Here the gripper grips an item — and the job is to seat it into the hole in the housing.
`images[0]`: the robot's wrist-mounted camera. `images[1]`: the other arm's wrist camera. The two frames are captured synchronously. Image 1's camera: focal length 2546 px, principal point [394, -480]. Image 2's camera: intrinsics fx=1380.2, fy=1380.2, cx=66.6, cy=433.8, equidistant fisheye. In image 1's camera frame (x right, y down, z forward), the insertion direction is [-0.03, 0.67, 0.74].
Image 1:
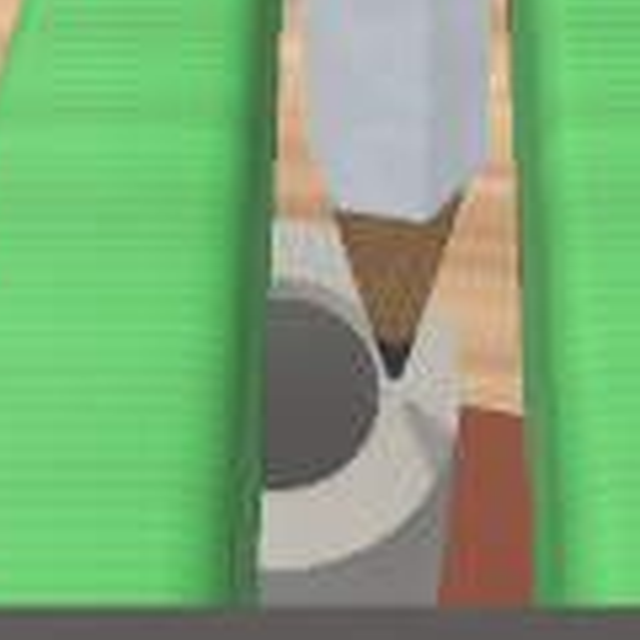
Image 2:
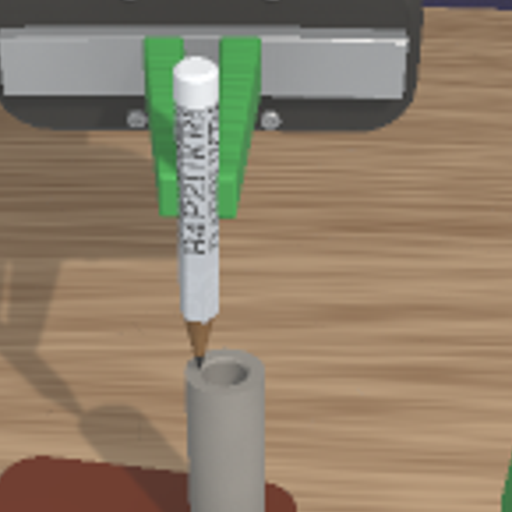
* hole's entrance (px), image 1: [281, 385]
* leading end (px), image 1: [394, 372]
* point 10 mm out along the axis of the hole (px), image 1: [280, 304]
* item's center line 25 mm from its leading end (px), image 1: [394, 67]
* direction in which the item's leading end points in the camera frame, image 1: [0.00, 0.79, 0.61]
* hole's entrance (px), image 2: [224, 371]
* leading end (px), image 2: [199, 367]
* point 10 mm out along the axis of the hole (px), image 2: [224, 336]
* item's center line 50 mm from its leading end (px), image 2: [197, 204]
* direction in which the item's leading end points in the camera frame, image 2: [0.07, 0.67, 0.74]
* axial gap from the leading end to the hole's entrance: 0.14 cm
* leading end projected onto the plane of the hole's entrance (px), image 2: [199, 371]
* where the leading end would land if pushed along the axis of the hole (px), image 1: [393, 383]
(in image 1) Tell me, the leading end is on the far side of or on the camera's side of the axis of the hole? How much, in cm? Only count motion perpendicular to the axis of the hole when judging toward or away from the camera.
far side, 0.03 cm
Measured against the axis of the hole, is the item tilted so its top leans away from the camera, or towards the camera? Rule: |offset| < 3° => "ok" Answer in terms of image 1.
away
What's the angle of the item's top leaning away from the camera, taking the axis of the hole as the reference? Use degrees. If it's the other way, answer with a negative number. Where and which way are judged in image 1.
10.2
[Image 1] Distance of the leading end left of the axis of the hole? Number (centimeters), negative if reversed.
-0.61
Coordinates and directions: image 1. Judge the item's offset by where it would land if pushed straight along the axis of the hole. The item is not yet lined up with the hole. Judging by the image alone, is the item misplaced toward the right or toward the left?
Toward the right
